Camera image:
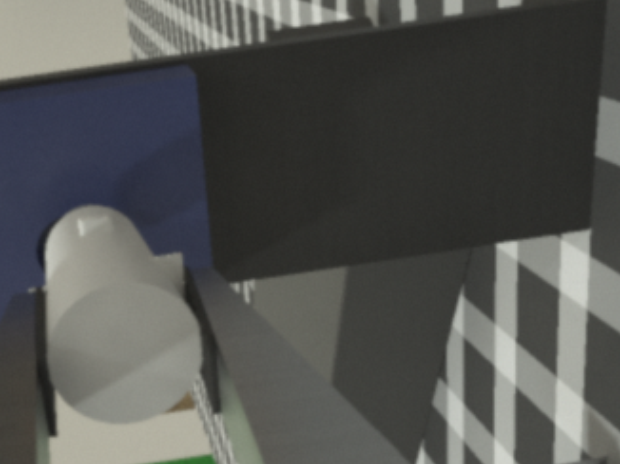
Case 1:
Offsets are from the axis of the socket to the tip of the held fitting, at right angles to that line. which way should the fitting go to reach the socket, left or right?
left
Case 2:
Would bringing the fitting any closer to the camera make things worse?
Yes
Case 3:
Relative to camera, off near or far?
Near
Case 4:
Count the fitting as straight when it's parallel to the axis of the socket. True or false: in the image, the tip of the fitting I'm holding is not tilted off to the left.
False
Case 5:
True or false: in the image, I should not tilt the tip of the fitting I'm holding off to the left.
True
